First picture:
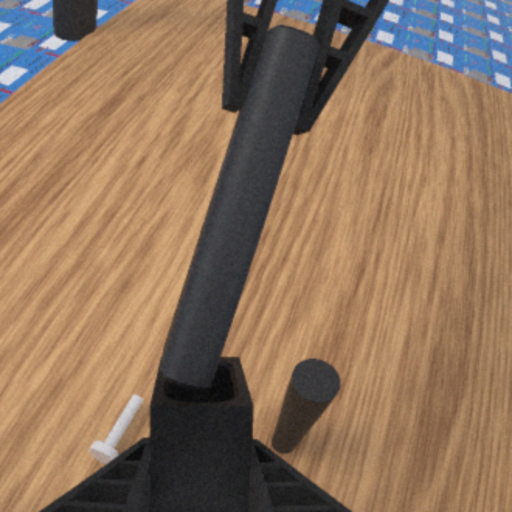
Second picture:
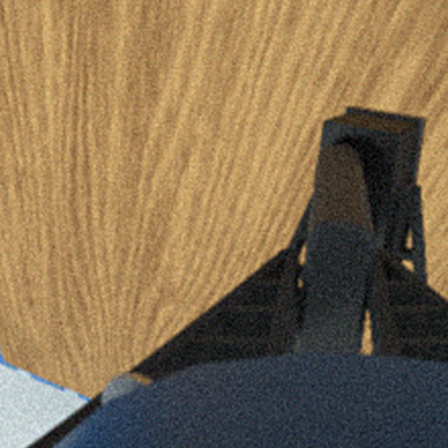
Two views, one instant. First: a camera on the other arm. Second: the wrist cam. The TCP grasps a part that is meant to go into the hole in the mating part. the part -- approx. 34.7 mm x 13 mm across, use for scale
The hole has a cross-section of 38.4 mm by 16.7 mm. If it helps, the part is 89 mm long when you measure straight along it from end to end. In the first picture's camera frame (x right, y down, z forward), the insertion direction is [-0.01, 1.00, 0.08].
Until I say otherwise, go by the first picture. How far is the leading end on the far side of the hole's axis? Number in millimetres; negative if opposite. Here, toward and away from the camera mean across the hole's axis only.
-0.4

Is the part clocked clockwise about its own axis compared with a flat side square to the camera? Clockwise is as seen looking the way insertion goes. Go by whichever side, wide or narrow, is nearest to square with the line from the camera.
no
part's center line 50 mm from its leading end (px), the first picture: (243, 186)

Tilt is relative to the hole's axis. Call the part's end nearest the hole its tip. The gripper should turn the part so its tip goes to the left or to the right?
So the tip goes to the right.

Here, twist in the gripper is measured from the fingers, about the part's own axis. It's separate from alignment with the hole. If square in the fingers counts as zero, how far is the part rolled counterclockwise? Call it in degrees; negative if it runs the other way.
-6
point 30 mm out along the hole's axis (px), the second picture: (319, 222)
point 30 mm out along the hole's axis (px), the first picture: (202, 265)

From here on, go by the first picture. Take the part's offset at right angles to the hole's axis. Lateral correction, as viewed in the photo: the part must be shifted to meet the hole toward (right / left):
Right
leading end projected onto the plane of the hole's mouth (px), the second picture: (336, 198)

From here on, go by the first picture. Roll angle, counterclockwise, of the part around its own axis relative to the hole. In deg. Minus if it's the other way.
1
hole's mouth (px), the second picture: (350, 200)
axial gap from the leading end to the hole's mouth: 2.5 mm
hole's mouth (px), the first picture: (200, 378)
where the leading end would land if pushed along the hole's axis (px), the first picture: (183, 378)
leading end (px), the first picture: (184, 369)
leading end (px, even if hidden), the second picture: (333, 200)
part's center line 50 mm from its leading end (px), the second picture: (333, 249)
